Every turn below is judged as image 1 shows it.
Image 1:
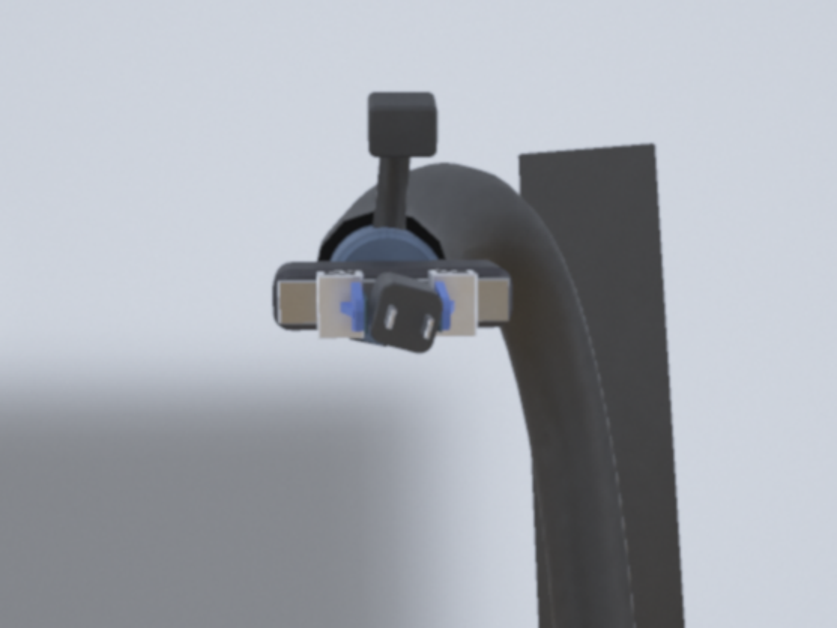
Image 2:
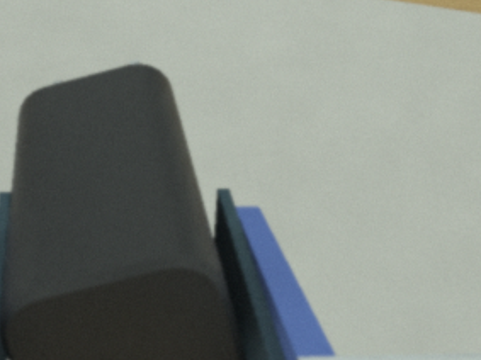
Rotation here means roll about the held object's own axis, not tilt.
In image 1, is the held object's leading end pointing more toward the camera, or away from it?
Toward
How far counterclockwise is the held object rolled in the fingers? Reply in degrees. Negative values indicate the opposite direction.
-15.6
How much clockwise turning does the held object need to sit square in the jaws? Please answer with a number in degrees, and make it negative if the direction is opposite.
-15.6
